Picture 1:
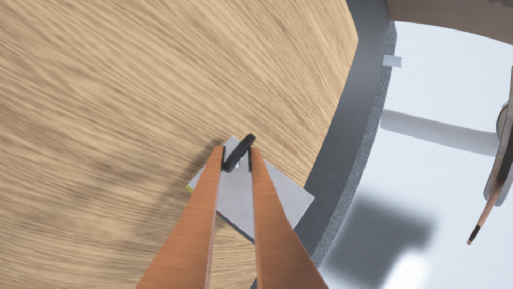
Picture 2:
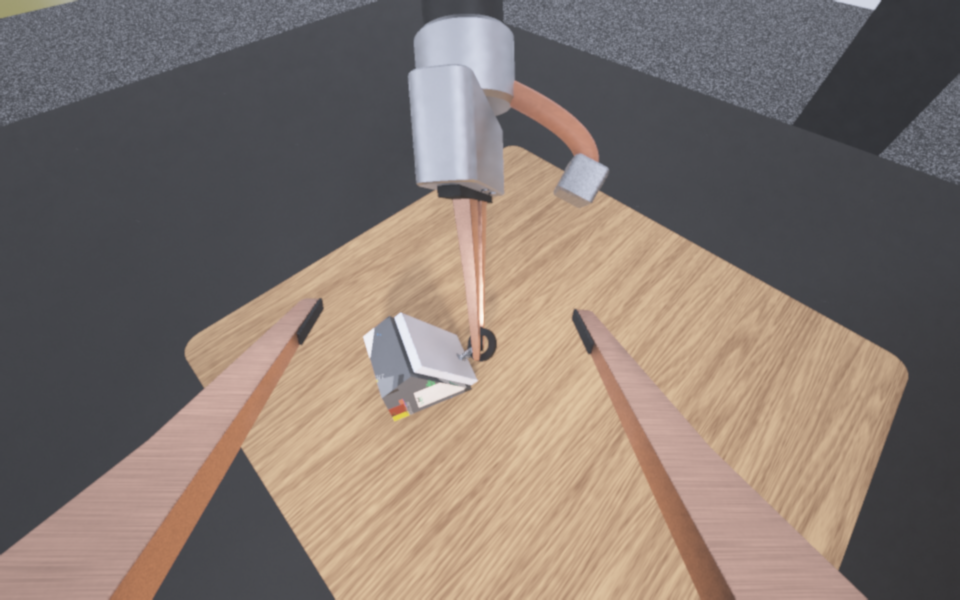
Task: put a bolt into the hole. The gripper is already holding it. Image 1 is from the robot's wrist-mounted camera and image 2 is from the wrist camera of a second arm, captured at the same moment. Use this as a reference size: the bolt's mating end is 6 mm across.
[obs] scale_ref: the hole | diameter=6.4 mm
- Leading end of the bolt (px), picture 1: (234, 164)
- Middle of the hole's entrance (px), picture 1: (228, 168)
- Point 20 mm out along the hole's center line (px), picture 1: (227, 156)
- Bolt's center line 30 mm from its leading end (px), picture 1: (242, 145)
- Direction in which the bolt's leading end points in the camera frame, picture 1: [-0.22, 0.39, 0.89]
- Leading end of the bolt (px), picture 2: (462, 358)
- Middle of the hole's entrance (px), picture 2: (459, 356)
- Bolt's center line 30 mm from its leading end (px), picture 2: (492, 337)
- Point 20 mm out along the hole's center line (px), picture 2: (479, 341)
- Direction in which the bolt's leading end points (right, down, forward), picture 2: [-0.74, 0.56, 0.39]
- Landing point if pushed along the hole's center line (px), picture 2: (459, 360)
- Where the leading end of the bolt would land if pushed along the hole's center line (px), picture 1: (234, 165)

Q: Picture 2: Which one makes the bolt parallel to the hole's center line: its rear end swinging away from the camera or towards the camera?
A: Away

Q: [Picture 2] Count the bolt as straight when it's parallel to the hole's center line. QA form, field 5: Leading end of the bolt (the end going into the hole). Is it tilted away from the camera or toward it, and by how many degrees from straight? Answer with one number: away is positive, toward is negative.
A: 8°

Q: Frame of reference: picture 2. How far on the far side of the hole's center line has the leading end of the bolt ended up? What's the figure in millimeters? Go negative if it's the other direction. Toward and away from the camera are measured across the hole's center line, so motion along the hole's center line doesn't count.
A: -3.3

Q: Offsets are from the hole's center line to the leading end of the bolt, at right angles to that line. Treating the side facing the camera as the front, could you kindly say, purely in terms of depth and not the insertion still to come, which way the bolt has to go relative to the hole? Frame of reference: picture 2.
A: Toward the back

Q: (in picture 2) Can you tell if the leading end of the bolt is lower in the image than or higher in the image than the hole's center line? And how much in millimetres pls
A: Lower, 2.4 mm

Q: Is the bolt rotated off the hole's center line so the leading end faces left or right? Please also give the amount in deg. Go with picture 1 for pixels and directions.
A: Left, 8°

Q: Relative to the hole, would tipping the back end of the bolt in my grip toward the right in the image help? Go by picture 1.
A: No
